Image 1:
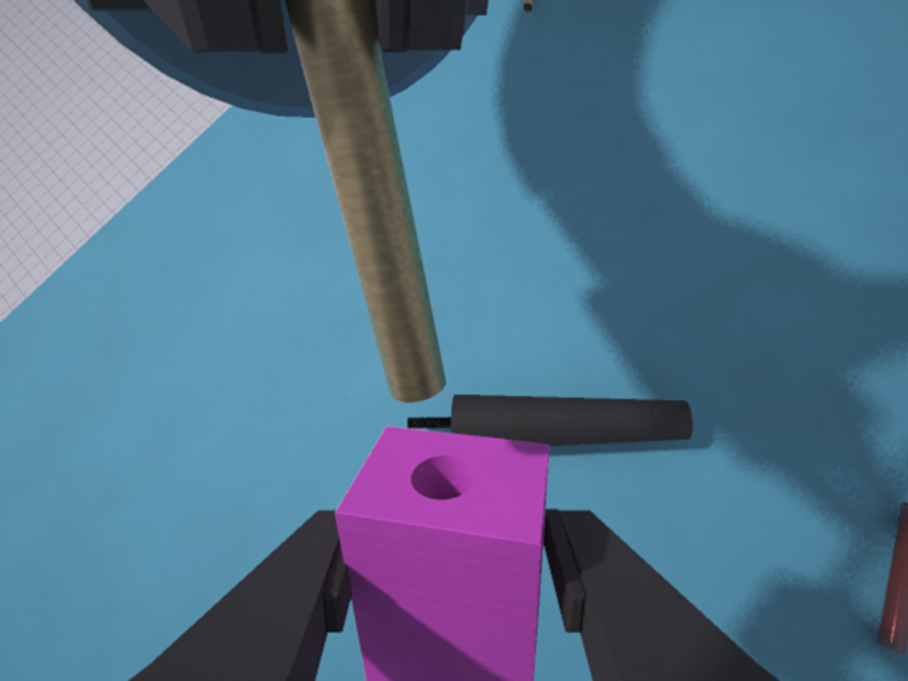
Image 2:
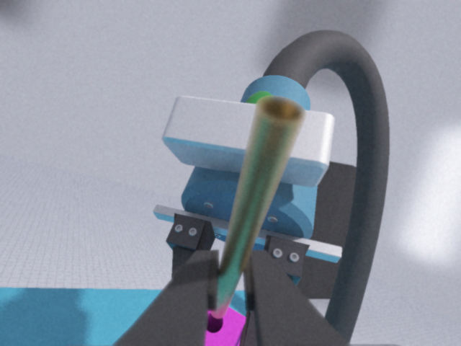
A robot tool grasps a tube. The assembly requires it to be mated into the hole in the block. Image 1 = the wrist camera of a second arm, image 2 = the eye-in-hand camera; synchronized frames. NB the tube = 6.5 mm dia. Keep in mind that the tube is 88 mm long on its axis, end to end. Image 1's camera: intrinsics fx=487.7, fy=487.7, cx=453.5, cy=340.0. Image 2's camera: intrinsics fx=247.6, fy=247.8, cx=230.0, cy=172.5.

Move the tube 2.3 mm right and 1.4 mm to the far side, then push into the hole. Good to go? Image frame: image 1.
No. Tilt the tube's back end 7° right, pivoting on its tip. Then make that move, and push it straight in.
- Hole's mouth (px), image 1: (443, 476)
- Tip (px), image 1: (417, 385)
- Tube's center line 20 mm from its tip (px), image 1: (376, 206)
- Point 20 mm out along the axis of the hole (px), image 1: (435, 334)
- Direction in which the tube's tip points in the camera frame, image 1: [0.16, 0.88, 0.45]
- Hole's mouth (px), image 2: (213, 321)
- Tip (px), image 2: (218, 309)
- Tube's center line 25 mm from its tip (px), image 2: (225, 285)
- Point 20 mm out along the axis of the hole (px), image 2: (210, 307)
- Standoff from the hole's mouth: 14.5 mm
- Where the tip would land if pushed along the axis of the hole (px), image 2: (219, 319)
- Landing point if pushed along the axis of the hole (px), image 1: (425, 485)
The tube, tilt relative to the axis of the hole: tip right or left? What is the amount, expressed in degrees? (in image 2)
7° left
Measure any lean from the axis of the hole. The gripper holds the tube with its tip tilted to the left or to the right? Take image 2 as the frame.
The tip is tilted to the left.
